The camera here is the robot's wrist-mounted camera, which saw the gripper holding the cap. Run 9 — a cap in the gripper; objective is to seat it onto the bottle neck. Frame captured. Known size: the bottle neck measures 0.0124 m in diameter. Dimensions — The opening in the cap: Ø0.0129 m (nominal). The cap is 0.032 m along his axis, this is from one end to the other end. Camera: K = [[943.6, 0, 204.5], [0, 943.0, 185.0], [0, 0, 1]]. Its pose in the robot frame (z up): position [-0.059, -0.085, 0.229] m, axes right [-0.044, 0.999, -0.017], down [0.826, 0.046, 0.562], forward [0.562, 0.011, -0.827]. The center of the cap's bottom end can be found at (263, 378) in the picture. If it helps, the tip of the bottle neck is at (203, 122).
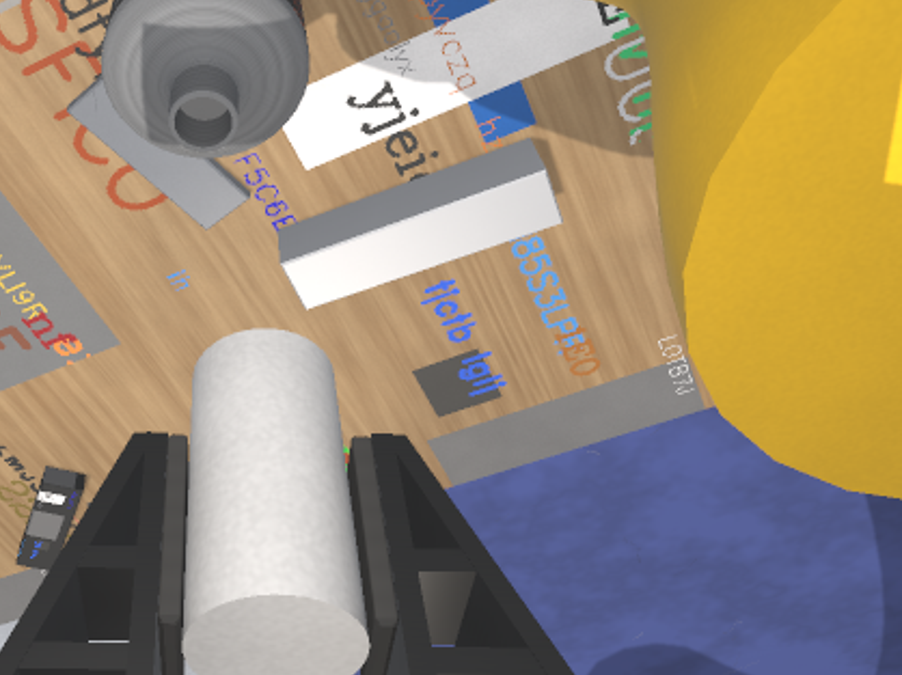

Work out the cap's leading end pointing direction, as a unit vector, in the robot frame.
[0.00, 0.00, -1.00]
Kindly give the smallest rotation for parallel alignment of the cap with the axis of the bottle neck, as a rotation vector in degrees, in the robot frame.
[0, 0, 0]
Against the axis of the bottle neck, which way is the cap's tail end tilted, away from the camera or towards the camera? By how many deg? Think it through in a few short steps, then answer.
If it were straight, the cap would be seen about 46° from end-on
It's seen about 46° from end-on
Its tail end leans 46 - 46 = 0°
Final answer: 0°
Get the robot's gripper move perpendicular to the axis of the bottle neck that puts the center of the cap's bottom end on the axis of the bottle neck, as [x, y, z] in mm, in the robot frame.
[5.6, -7.8, 0.0]
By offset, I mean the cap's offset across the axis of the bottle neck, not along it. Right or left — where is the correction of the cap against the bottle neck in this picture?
Left
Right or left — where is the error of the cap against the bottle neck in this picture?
Right
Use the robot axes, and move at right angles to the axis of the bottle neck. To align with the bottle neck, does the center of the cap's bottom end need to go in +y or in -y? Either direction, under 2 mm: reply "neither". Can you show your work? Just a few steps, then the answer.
Move right ≈ -8.1 mm, along [-0.06, 1.00, 0.00]
Move away from the camera ≈ 5.2 mm, along [1.00, 0.06, 0.00]
y: -8.1 × 1.0 + 5.2 × 0.06 = -7.8 mm
Final answer: -y
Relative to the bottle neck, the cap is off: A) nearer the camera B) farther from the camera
A
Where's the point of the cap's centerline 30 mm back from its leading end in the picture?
(274, 630)
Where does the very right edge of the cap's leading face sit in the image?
(333, 379)
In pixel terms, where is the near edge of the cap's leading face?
(264, 326)
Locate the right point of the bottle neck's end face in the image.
(238, 122)
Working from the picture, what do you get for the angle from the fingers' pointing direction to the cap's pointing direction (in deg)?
3°
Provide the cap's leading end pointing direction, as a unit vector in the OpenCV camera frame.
[0.02, -0.56, 0.83]
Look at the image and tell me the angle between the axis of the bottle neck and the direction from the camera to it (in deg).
30°
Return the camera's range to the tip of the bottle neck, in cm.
16.5 cm
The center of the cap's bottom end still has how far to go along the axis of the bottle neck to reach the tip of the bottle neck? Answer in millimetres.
66.3 mm
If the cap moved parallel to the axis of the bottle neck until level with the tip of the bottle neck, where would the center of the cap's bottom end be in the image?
(250, 96)
